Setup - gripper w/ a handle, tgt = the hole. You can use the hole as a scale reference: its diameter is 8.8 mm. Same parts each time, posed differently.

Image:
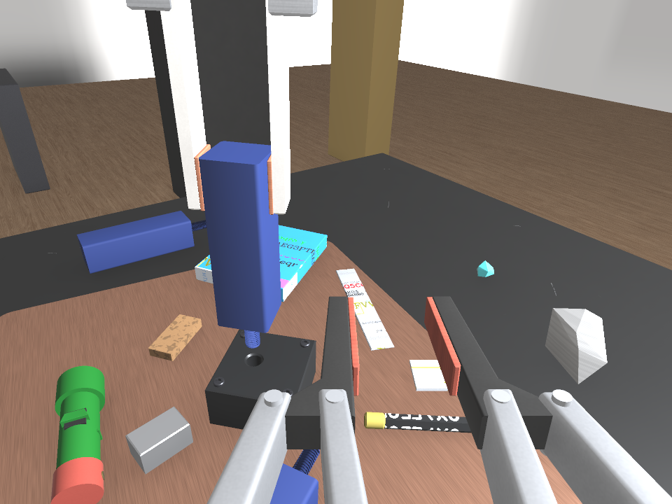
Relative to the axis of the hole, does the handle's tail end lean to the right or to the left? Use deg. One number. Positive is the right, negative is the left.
0
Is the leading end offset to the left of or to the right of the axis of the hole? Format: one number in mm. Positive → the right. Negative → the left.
0.0
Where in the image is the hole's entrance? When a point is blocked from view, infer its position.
(254, 359)
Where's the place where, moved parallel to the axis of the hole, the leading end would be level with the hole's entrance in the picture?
(254, 359)
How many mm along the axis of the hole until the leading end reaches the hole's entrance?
11.7 mm

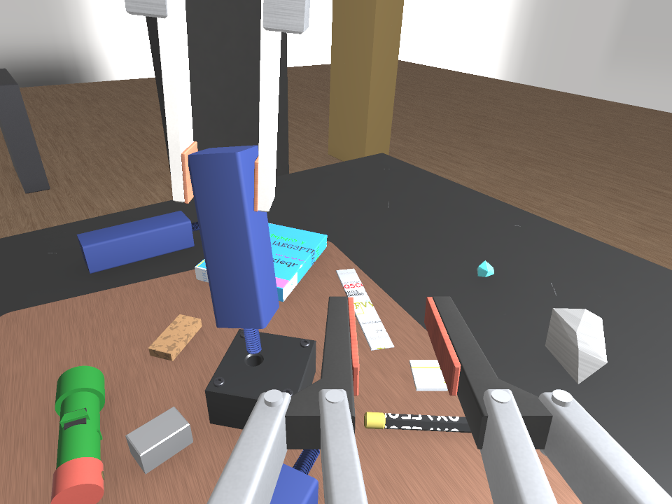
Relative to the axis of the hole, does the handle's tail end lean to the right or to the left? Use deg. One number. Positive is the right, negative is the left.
-4
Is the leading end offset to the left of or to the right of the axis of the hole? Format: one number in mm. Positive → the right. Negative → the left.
0.5
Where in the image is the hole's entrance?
(254, 359)
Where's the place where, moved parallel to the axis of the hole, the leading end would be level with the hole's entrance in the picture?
(255, 362)
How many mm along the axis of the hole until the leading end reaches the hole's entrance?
9.1 mm

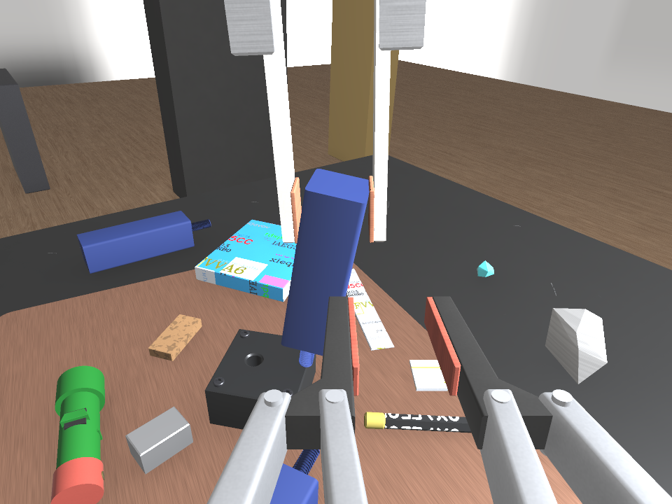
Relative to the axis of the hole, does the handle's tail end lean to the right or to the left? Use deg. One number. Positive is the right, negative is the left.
7
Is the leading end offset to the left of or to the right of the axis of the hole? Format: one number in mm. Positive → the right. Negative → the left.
28.3
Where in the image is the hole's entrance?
(254, 359)
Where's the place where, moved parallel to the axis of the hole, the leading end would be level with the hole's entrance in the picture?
(305, 364)
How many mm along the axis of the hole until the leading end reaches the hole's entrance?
1.8 mm

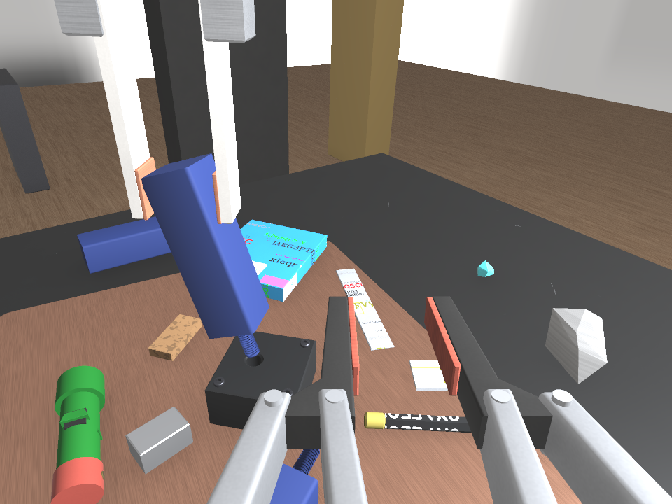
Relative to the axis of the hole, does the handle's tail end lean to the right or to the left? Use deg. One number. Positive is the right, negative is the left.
-15
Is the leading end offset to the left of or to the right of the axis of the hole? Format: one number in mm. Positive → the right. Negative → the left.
-0.4
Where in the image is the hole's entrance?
(254, 359)
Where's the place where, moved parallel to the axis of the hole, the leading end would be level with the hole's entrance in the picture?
(253, 361)
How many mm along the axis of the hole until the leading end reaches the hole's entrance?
5.9 mm

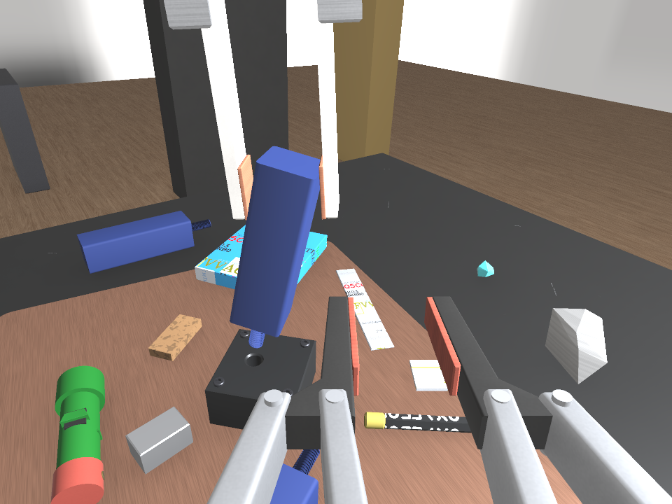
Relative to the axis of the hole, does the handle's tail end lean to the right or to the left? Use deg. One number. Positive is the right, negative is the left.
11
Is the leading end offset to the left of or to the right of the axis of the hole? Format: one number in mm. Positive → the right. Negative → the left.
1.5
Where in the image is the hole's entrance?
(254, 359)
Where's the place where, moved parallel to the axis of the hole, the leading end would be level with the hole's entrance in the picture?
(256, 357)
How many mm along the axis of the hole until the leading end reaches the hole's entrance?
10.0 mm

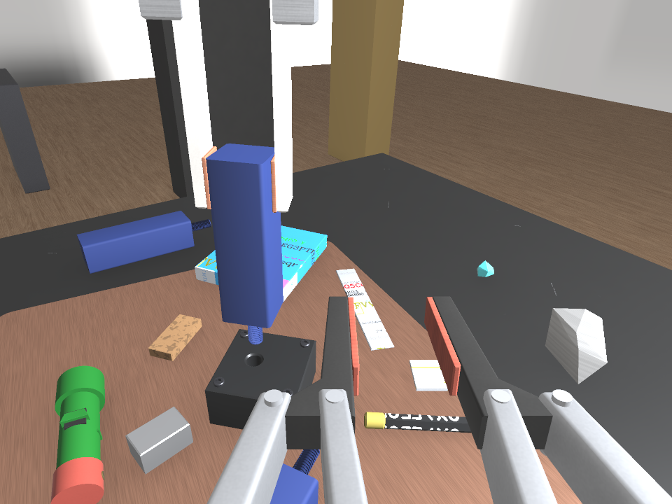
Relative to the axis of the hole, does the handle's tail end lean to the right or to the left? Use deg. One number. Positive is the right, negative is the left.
0
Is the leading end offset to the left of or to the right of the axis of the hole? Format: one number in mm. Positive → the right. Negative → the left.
1.8
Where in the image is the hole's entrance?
(254, 359)
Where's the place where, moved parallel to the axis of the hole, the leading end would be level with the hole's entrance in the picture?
(256, 351)
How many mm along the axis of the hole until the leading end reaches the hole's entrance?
8.0 mm

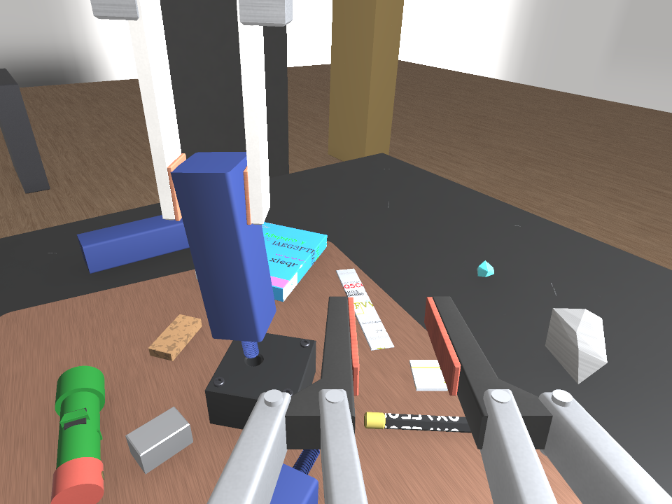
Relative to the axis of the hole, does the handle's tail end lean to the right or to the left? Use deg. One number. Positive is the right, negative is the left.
-6
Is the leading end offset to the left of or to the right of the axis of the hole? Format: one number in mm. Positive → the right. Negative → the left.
-1.0
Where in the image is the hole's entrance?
(254, 359)
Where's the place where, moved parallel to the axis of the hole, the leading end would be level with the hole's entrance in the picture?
(252, 366)
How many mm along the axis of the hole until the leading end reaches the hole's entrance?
9.2 mm

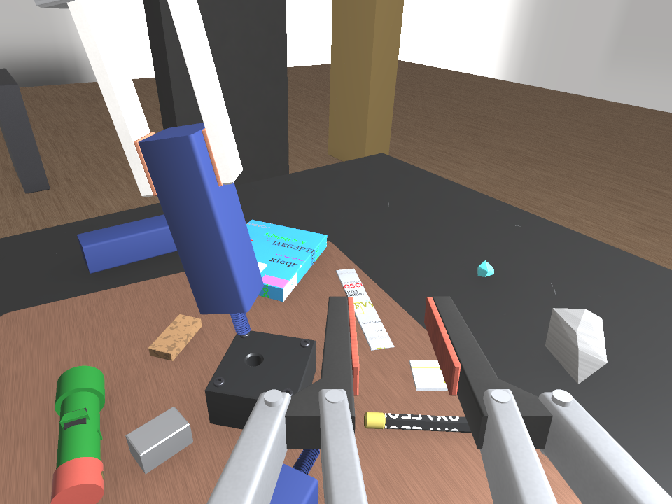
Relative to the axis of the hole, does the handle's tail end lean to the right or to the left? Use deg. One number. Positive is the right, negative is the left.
-11
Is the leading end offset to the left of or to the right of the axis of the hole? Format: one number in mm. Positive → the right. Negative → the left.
-4.4
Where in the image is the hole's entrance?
(254, 359)
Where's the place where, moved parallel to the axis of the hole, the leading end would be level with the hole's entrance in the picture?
(246, 359)
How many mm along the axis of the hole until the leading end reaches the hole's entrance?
20.2 mm
